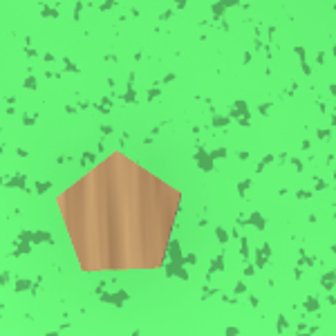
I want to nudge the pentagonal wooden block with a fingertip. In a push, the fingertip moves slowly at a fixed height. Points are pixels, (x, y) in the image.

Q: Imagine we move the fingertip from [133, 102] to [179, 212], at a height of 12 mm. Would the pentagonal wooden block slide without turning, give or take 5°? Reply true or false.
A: false
